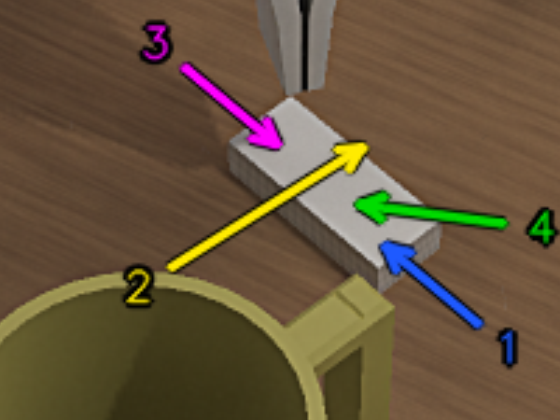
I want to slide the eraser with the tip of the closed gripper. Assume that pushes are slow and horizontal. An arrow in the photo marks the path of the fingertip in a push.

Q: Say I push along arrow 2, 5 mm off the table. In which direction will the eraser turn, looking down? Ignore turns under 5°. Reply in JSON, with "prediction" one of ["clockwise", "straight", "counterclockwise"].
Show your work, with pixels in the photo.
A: The push goes from [171, 267] to [362, 147].
In the photo, it goes mostly right.
The center of mass is at [333, 194].
The push's line passes above the center of mass.
Pushing right, above the center of mass, turns it clockwise.
Answer: {"prediction": "clockwise"}
